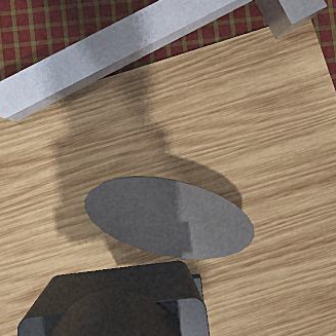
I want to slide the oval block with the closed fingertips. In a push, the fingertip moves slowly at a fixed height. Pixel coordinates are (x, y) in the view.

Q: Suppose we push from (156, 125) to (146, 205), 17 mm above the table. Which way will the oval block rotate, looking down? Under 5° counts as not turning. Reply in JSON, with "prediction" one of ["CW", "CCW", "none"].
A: {"prediction": "CCW"}
